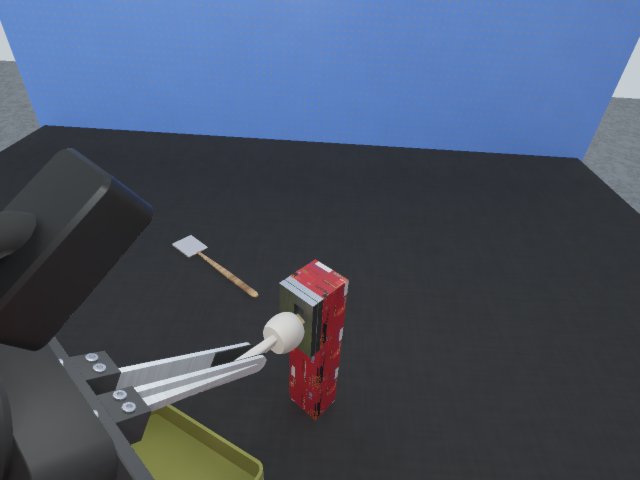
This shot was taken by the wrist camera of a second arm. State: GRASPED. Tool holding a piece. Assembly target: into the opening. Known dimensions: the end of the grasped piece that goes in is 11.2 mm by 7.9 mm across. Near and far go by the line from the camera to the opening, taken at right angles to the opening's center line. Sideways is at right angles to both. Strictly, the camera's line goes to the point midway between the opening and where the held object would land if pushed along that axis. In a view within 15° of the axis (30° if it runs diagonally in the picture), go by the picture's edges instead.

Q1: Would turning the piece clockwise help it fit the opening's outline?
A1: No.

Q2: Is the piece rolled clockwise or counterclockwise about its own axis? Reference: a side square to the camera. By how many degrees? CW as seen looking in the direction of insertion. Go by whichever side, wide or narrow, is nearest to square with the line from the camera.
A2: Unclear from this view: somewhere between 7° clockwise and 22° counterclockwise. I'd look again from closer, or from another side.

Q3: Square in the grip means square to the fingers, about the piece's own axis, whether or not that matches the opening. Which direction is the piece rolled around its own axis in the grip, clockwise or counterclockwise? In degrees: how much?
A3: Unclear from this view: probably between 45° clockwise and 16° clockwise. I'd look again from closer, or from another side.
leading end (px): (299, 321)
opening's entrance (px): (298, 312)
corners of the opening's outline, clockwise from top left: (293, 302), (303, 309), (303, 322), (293, 315)
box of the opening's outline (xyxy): [293, 302, 303, 322]
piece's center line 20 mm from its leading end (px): (277, 337)
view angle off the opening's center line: 60°
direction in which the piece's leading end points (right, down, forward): [0.68, -0.40, 0.62]
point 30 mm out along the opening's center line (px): (266, 336)
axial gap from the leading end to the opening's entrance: 3.7 mm
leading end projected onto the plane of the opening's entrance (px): (303, 318)
